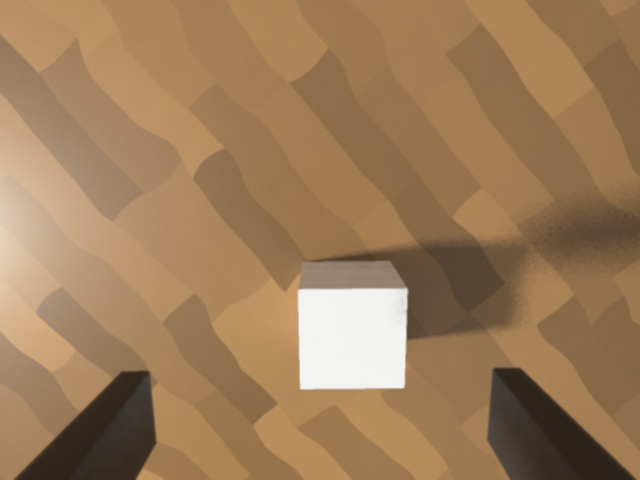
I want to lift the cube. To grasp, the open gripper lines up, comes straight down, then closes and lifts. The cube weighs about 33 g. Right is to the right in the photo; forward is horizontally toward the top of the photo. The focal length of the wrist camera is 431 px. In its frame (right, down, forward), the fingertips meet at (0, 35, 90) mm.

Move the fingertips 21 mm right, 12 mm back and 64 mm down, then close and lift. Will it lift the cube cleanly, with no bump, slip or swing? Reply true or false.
true

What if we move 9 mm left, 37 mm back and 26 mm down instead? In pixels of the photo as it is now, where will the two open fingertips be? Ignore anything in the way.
(165, 471) and (412, 469)
